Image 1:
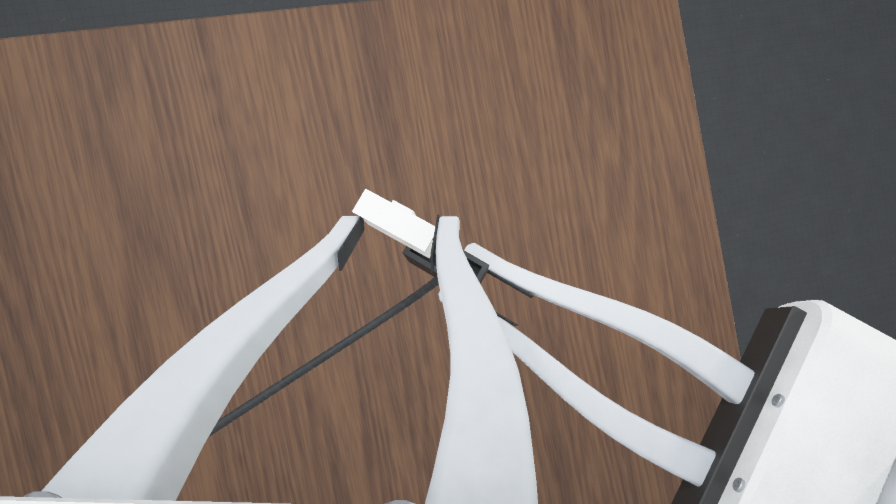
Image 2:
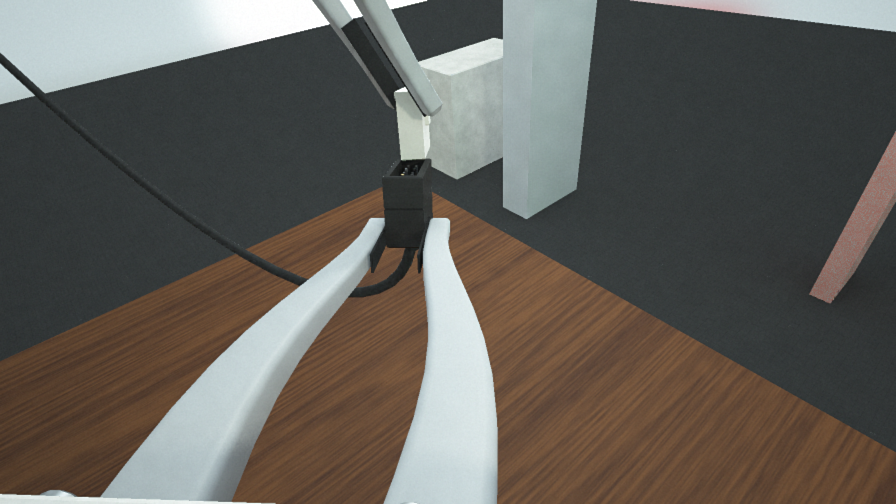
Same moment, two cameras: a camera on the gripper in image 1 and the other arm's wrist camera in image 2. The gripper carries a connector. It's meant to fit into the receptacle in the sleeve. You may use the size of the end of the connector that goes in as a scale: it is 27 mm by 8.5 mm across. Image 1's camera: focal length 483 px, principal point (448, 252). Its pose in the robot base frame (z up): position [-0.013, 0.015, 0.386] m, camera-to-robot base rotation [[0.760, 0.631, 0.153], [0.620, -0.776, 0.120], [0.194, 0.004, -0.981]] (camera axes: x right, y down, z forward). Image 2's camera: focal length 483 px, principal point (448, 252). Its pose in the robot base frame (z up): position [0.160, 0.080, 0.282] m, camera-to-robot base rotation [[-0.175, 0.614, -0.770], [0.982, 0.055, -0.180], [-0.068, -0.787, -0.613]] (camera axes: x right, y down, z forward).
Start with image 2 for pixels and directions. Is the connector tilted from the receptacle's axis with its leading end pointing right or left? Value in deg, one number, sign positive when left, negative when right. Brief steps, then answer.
Leading end at (416, 153)
10 mm back along its center line: (414, 126)
If it were straight, that would be at (415, 126)
The difference has a component of 1.1 px left
At about 2.7 px/mm, that's 1.1 / 2.7 = 0.4 mm
Its rear end leans asin(0.4 / 10) = 2° that way, so its leading end points right
So: -2
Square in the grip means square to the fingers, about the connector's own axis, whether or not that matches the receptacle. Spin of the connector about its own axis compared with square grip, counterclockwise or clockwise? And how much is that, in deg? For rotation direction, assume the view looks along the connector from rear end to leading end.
clockwise, 29°
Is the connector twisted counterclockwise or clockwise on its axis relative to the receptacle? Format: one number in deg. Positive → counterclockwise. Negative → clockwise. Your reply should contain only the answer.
1
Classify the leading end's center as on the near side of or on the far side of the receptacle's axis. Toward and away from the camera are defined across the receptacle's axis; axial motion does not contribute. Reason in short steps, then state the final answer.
Leading end at (416, 153), receptacle at (408, 167)
Gap along the axis ≈ 1.4 mm
Pushed straight in, it lands at (416, 157)
Its miss has a component of 9.8 px to the far side
Scale that way ≈ 0.53 px/mm
Offset = 9.8 / 0.53 = 18.5 mm
So: far side
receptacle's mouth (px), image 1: (445, 258)
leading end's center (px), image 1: (404, 232)
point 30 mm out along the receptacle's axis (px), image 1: (442, 243)
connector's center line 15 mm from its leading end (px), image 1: (398, 224)
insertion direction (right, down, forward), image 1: [0.03, 0.18, 0.98]
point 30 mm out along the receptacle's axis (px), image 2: (404, 73)
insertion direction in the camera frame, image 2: [0.01, 0.93, 0.37]
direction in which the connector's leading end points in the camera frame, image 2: [0.06, 0.93, 0.37]
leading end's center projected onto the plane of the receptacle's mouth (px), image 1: (404, 232)
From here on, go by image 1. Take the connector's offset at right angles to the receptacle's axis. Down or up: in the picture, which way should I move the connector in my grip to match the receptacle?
down
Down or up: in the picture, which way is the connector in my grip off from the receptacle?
up
